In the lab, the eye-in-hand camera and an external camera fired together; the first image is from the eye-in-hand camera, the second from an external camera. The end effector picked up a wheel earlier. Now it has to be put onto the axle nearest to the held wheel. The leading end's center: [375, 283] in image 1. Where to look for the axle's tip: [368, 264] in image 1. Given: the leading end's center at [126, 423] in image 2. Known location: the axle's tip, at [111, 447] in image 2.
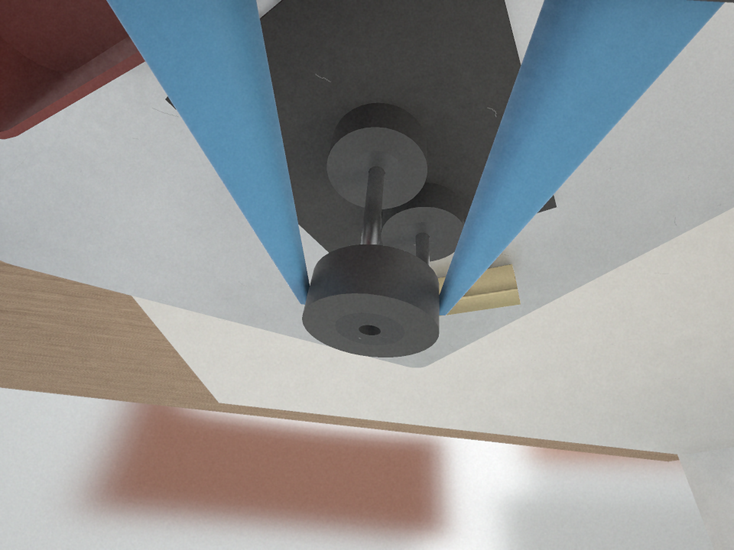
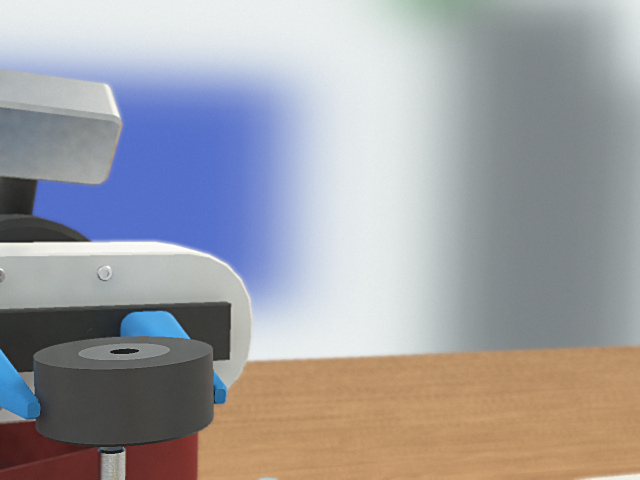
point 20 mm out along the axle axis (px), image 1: [363, 315]
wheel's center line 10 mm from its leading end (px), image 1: [372, 309]
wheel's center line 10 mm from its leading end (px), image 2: [125, 382]
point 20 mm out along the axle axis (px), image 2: [112, 366]
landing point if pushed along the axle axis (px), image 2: [125, 448]
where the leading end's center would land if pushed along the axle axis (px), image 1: [376, 268]
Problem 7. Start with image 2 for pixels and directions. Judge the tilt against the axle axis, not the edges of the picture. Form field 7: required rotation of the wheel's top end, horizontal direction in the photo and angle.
Right, 2°
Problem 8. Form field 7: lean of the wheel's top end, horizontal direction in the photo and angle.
Left, 2°
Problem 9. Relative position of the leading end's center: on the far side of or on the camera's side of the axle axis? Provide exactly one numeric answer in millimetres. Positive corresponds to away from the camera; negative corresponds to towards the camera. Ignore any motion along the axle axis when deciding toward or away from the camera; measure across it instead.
-1.2
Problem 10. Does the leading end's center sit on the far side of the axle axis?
no
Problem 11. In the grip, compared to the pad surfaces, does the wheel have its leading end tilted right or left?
right
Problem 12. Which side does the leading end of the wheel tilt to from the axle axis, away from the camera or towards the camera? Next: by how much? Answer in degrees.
0°
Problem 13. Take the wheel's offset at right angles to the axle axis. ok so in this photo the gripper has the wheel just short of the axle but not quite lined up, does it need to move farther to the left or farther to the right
farther to the left
